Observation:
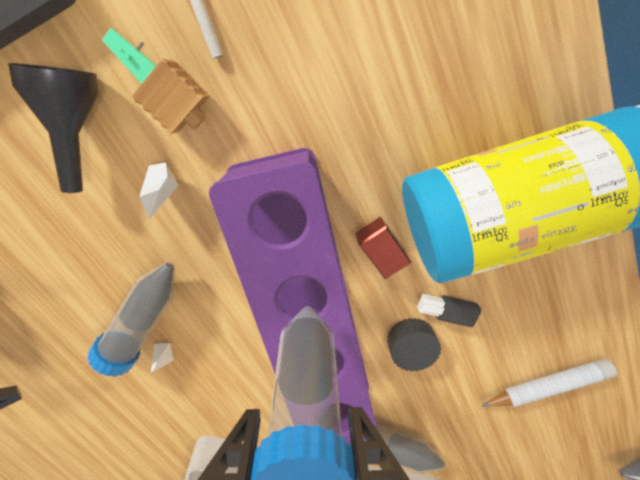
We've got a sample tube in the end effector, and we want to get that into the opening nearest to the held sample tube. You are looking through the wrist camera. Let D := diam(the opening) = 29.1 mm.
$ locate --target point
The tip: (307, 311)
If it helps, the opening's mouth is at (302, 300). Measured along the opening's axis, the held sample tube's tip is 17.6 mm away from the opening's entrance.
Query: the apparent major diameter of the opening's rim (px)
50

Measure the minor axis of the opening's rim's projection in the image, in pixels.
42

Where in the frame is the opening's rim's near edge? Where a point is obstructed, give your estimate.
(303, 278)

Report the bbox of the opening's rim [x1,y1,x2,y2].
[277, 278, 327, 320]

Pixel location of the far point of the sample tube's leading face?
(307, 316)

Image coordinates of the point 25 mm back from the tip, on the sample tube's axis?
(307, 342)

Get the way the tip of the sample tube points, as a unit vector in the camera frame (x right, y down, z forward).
[-0.02, -0.40, 0.92]

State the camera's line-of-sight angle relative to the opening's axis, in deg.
33

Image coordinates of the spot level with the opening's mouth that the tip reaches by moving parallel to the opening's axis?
(308, 293)

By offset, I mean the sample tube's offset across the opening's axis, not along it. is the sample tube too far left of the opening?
no

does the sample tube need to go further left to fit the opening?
yes

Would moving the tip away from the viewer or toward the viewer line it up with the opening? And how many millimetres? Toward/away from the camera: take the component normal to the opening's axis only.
4.5 mm away
